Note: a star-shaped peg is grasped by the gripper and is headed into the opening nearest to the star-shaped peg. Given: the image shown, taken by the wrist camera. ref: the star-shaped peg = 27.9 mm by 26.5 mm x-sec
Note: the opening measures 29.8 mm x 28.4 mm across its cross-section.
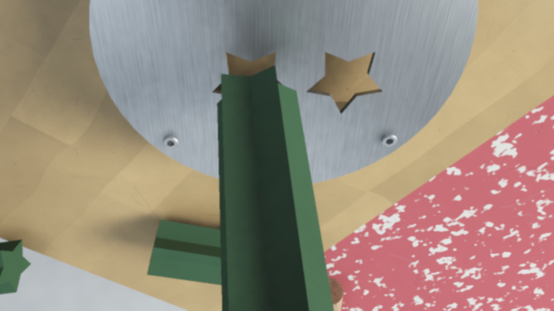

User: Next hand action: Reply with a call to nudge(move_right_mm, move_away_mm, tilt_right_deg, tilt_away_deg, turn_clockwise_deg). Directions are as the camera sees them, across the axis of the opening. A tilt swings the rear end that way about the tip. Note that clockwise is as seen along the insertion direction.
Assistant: nudge(-1.2, 6.0, -4, -21, 11)
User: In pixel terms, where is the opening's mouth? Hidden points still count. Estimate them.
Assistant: (250, 81)
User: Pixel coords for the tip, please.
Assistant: (254, 90)
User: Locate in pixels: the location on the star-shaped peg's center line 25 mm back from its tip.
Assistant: (260, 158)
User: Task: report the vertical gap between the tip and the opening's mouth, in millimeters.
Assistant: 14.5
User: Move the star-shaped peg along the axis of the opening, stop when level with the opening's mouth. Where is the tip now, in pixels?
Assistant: (254, 67)
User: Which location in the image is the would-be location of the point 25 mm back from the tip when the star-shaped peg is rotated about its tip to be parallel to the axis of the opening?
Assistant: (254, 139)
